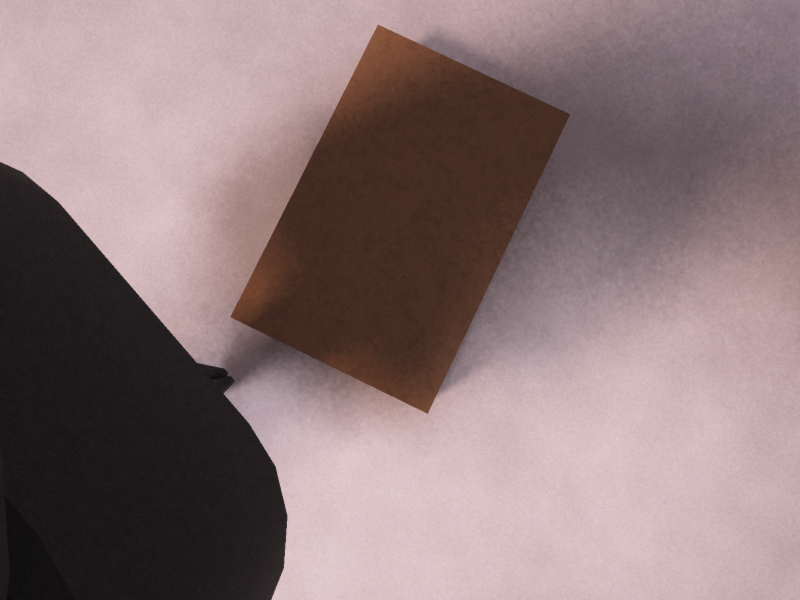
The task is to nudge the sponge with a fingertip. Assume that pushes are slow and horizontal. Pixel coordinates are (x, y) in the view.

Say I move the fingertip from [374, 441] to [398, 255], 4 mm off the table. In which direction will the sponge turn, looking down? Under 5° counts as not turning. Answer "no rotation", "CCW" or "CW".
no rotation
